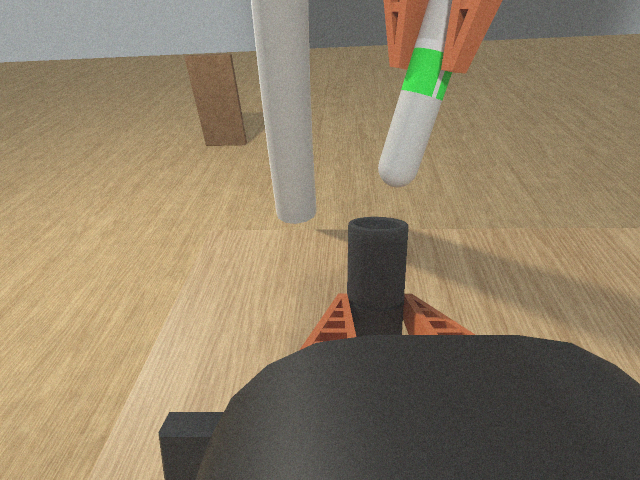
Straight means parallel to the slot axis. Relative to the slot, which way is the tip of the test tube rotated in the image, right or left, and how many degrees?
Left, 15 degrees
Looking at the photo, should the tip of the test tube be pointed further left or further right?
It should be pointed further right.
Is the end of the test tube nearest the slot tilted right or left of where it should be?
left
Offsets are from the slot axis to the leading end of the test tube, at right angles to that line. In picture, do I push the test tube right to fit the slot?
No
